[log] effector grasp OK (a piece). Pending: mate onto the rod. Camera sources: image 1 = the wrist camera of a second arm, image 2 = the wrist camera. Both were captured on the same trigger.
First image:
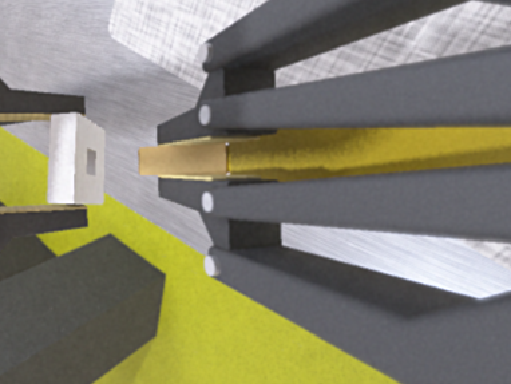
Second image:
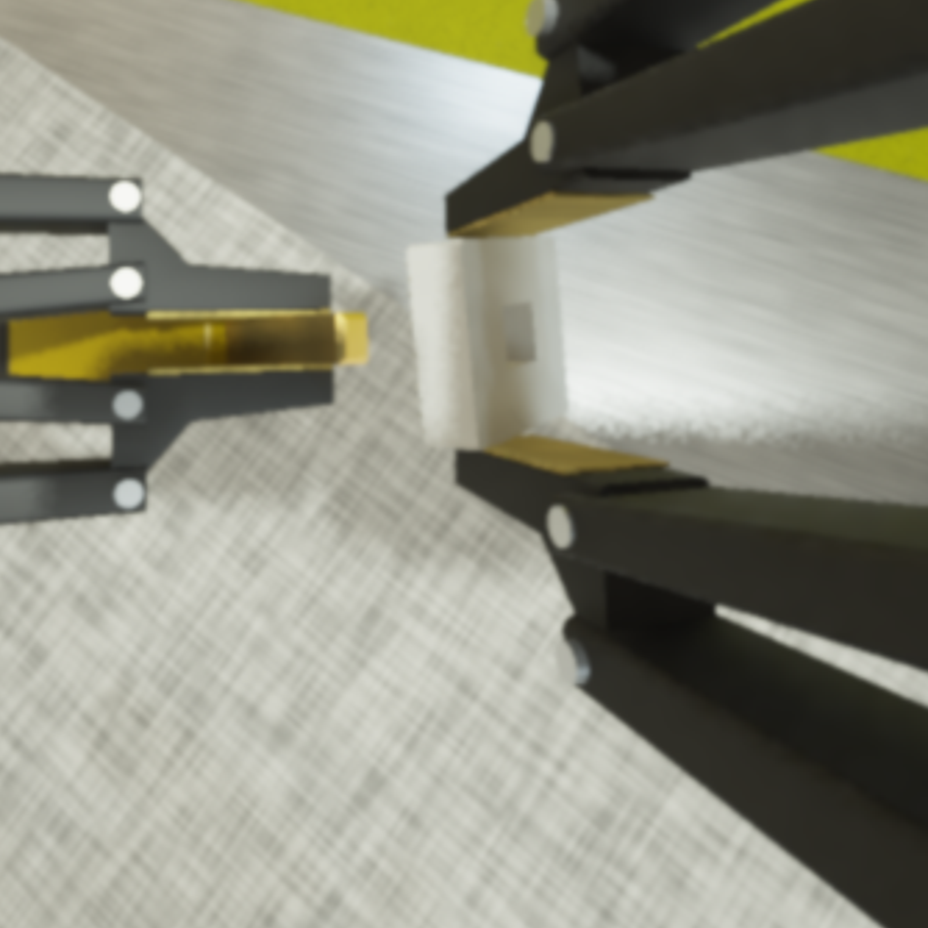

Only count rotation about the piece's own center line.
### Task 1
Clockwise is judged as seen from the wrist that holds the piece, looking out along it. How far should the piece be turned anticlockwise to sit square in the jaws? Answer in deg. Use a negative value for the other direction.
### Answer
-6
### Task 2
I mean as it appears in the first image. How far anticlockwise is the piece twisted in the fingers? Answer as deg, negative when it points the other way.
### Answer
-6
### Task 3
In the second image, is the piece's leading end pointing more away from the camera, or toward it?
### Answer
Away
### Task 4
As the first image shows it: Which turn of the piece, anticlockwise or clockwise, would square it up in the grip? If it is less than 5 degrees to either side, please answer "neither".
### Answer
Anticlockwise
